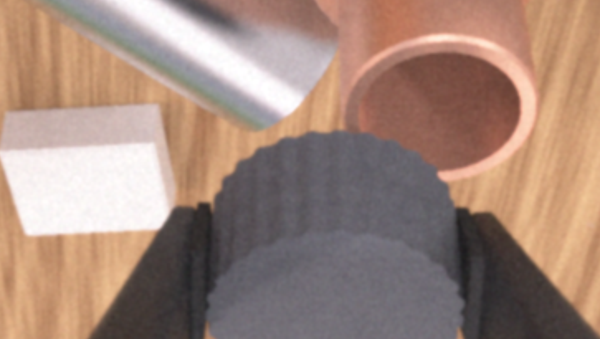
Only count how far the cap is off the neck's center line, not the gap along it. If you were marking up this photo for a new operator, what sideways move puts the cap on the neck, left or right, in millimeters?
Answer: Right, 11 mm
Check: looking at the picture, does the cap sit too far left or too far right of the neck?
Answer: Too far left
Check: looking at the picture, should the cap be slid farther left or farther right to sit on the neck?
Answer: Farther right
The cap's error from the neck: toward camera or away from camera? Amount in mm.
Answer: Away from camera, 7 mm.
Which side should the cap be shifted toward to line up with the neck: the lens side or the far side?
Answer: the lens side
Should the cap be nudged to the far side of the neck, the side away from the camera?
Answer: No
